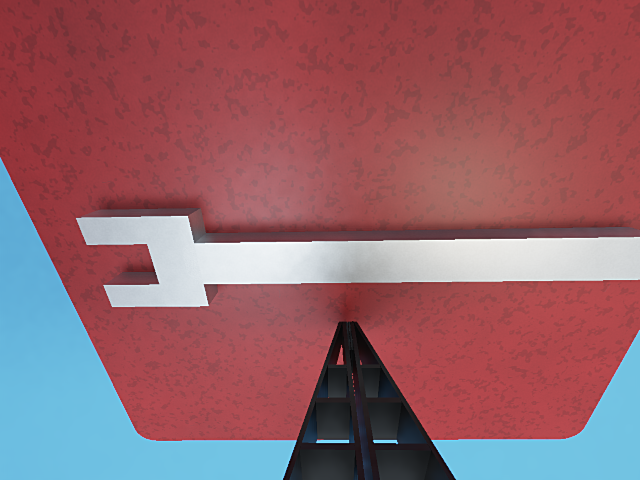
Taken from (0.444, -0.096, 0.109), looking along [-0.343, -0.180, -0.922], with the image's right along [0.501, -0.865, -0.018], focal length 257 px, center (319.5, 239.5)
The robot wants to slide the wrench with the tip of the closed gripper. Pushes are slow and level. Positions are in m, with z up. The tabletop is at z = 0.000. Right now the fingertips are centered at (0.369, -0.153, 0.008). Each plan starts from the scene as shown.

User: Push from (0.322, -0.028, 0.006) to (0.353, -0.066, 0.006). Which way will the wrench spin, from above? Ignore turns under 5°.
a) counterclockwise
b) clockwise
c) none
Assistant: c

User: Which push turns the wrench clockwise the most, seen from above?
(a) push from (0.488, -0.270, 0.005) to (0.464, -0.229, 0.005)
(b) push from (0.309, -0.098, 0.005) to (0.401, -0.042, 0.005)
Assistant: (b)

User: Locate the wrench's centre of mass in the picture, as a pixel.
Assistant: (343, 256)

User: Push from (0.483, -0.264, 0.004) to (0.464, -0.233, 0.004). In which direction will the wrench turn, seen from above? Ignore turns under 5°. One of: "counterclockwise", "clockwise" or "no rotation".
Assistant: no rotation

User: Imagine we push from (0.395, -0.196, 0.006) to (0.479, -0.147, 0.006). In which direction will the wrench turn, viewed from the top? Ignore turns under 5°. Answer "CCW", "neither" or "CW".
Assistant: CCW

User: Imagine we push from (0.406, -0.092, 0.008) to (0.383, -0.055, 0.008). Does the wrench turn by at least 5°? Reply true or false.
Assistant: false

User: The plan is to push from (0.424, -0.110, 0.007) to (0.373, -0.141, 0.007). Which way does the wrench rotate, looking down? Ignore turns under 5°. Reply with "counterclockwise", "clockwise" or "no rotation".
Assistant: counterclockwise

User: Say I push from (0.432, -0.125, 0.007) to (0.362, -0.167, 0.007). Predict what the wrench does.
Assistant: It slides, and turns clockwise by about 30° (seen from above).

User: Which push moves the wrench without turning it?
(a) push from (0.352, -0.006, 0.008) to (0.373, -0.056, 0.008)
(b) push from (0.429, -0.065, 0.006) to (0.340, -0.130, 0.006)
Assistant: (a)

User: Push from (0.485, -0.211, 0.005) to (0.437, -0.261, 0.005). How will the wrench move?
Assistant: It slides, and turns clockwise by about 20° (seen from above).
